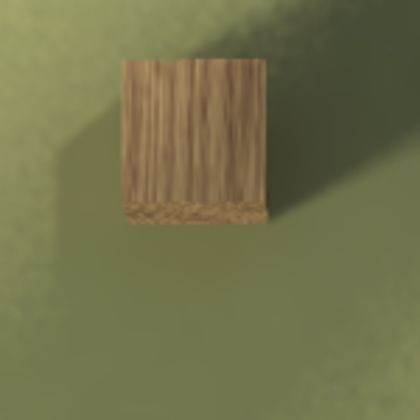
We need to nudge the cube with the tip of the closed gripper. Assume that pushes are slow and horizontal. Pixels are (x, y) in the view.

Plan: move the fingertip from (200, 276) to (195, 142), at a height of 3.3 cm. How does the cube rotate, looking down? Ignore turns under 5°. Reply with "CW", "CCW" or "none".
none
